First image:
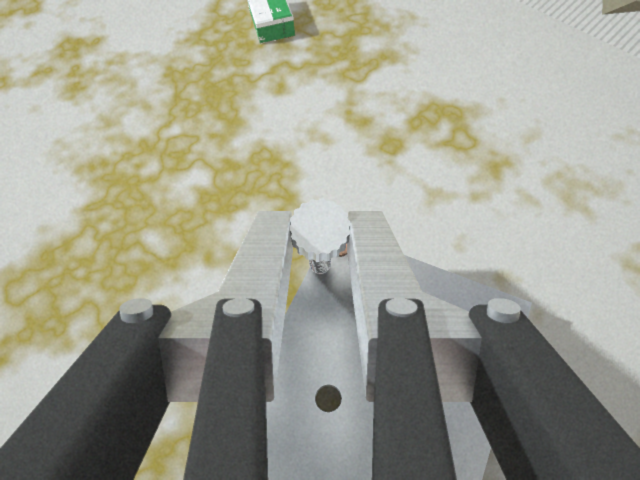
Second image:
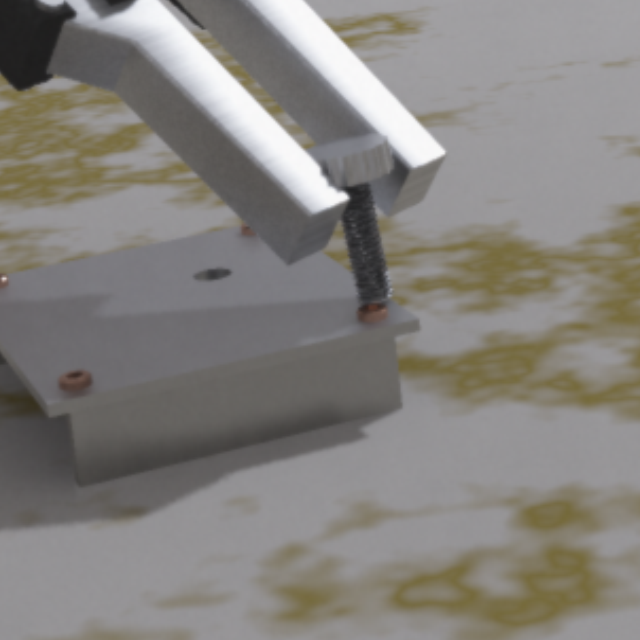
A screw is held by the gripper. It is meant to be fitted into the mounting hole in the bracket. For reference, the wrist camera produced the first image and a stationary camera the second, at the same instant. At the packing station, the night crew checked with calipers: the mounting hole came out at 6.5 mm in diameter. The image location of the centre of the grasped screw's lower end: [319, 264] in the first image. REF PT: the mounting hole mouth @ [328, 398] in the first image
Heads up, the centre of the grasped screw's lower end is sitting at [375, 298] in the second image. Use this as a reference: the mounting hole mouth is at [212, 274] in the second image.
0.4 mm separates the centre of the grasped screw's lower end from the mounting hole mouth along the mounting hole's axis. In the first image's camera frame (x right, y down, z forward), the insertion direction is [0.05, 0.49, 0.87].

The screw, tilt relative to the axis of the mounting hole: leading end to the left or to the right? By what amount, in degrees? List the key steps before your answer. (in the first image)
Leading end at [319, 264]
20 mm back along its center line: [319, 234]
If it were straight, that would be at [315, 227]
The difference has a component of 3.5 px to the right
At about 4.14 px/mm, that's 3.5 / 4.14 = 0.8 mm
Its tail end leans asin(0.8 / 20) = 2° that way, so its leading end points to the left
Answer: 2 degrees left
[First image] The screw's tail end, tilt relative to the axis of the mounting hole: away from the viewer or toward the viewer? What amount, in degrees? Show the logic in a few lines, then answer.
If it were straight, the screw would be seen about 26° from end-on
It's seen about 21° from end-on
Its tail end leans 26 - 21 = 5° toward the viewer, so its leading end points away from the viewer
Answer: 5 degrees toward
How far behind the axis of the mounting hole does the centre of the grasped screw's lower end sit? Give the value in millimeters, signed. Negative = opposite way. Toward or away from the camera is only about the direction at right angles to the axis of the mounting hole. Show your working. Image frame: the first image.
The first image: leading end at [319, 264], mounting hole at [328, 398]
The second image: leading end at [375, 298], mounting hole at [212, 274]
Let g be the gap along the axis, d the offset away from the first image's camera, and s the offset to the right in the first image
s ≈ 2.8 mm
In the first image it looks 35.2 mm out along the axis: 0.2 g + 0.98 d - 0.06 s = 35.2
In the second image it looks -7.1 mm out along the axis: 0.96 g - 0.19 d - 0.21 s = -7.1
Solving: g = 0.3 mm, d = 36.0 mm
Answer: +36.0
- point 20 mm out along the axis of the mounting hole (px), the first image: [324, 378]
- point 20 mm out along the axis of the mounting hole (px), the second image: [199, 159]
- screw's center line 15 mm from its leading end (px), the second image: [356, 207]
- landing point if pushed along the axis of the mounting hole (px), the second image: [376, 301]
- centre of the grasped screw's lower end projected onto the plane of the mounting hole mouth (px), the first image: [320, 265]
